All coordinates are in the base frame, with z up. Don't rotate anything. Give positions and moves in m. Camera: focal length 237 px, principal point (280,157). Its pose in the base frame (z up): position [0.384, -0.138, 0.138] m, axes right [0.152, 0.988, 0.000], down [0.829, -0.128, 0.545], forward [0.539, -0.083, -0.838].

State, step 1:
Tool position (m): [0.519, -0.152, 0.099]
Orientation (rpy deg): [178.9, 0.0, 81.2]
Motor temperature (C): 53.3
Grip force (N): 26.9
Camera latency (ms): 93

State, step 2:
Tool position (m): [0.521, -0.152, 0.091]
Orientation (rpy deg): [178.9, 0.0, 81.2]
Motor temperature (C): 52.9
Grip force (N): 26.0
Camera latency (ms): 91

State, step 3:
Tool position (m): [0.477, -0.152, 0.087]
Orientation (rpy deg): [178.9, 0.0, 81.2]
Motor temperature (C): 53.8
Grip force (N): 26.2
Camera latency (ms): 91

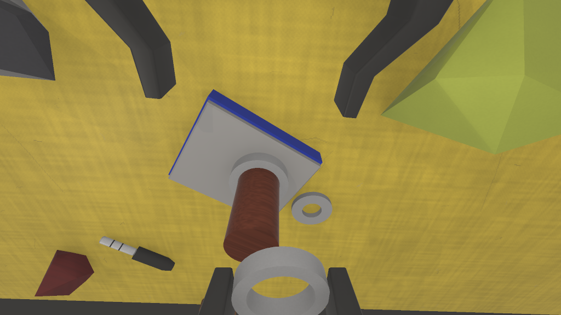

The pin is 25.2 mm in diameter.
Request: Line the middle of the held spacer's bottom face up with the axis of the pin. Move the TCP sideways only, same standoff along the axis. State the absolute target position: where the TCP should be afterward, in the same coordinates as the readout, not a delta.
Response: [0.475, -0.165, 0.087]
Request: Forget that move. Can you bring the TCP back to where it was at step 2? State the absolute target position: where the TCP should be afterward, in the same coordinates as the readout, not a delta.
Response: [0.521, -0.152, 0.091]
